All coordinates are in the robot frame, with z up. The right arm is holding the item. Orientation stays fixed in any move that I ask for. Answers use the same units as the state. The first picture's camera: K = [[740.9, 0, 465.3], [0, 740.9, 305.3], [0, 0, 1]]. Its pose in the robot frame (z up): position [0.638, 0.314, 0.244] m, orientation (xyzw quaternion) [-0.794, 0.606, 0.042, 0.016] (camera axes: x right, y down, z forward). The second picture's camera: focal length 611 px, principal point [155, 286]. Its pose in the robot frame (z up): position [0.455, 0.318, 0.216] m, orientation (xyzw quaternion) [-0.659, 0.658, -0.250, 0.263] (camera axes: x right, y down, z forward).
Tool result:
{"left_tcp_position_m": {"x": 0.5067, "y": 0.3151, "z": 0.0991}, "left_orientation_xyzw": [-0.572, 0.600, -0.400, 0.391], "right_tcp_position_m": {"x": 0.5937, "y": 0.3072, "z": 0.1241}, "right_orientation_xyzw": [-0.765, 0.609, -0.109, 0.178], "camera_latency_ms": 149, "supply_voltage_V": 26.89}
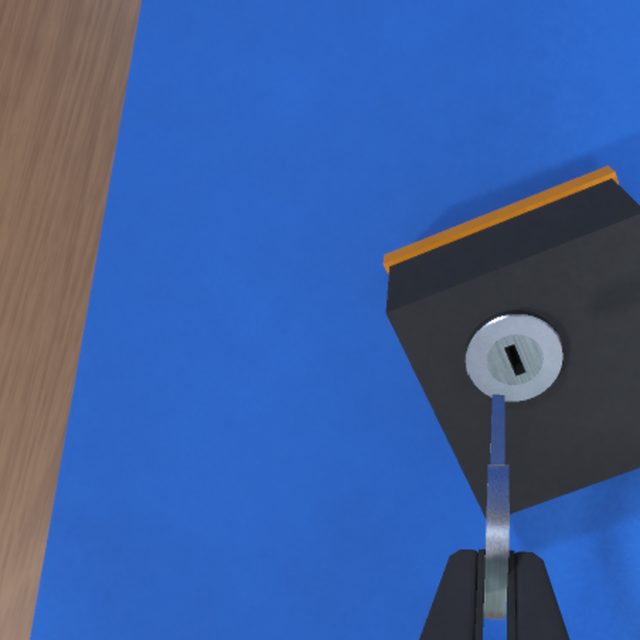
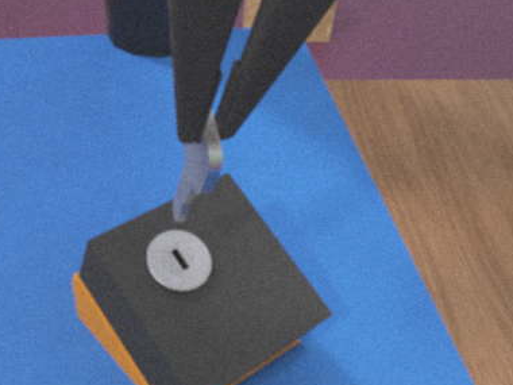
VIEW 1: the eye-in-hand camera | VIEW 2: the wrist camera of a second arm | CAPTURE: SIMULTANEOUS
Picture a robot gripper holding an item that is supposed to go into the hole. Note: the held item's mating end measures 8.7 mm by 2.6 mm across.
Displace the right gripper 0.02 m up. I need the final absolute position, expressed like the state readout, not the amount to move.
{"x": 0.5937, "y": 0.3072, "z": 0.1441}
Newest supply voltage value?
26.89 V
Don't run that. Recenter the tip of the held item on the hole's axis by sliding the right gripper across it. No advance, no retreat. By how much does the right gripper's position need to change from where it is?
{"x": -0.0012, "y": -0.0079, "z": -0.0025}
